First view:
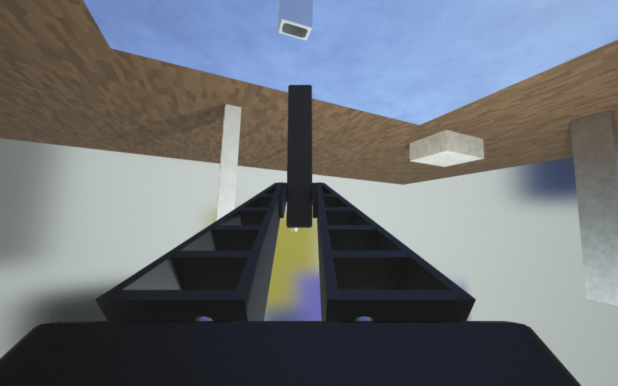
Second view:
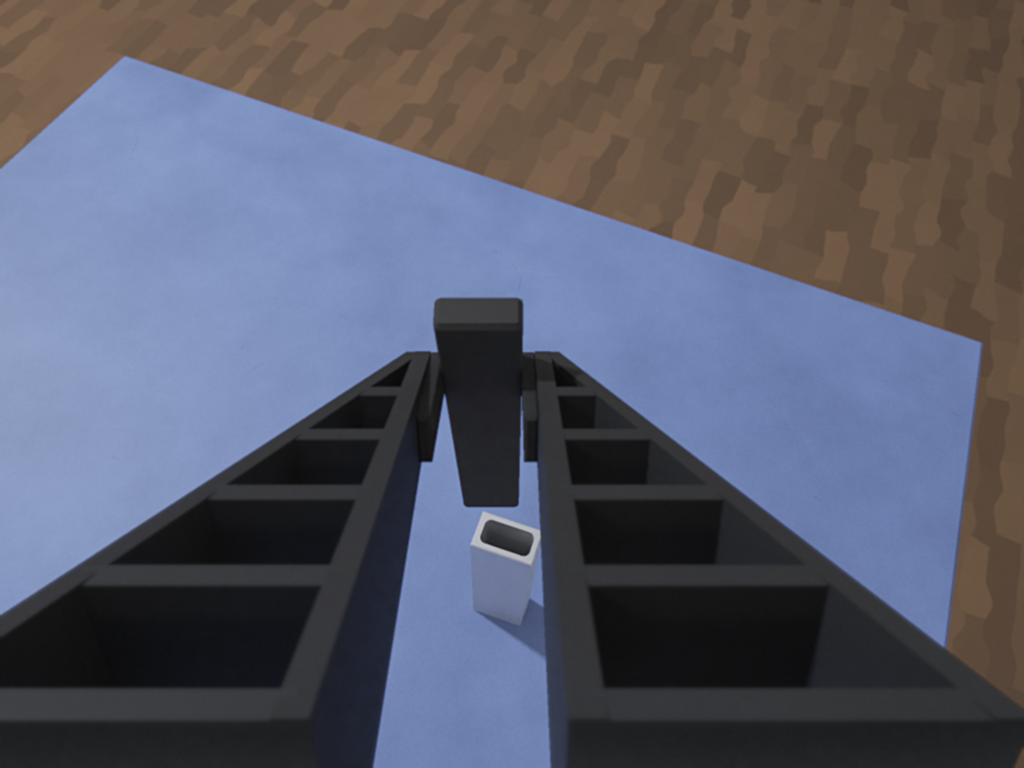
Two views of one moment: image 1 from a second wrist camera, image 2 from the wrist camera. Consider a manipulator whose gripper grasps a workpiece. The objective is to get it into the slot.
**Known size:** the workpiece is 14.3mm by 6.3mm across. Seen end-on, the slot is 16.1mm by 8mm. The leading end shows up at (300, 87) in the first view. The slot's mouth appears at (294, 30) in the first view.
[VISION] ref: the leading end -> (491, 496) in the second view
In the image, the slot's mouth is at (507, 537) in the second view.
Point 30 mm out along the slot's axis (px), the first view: (292, 74)
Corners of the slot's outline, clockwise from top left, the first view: (283, 22), (308, 29), (304, 38), (281, 31)
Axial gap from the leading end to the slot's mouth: 39.9 mm
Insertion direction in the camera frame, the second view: [-0.03, 0.51, 0.86]
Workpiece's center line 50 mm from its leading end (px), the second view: (485, 410)
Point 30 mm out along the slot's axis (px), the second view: (510, 501)

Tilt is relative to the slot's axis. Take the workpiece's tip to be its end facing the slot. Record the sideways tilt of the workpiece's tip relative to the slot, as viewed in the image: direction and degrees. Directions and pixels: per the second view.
Right, 1.9°

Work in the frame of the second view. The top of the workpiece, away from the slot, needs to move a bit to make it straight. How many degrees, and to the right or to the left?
1.9° to the right
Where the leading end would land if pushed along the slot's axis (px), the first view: (302, 27)
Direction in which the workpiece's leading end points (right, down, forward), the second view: [0.00, 0.48, 0.88]

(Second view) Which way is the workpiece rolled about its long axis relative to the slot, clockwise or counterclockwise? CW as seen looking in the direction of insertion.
Counterclockwise

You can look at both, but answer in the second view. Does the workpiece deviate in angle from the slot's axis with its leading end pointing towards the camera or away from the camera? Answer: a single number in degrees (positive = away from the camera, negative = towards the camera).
2.1

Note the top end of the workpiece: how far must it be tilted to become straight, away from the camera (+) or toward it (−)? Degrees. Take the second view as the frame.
2.1°

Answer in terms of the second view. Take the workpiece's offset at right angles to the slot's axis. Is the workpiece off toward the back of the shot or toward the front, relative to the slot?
Toward the front
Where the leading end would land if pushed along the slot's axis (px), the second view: (489, 546)
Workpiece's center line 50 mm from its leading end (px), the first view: (299, 166)
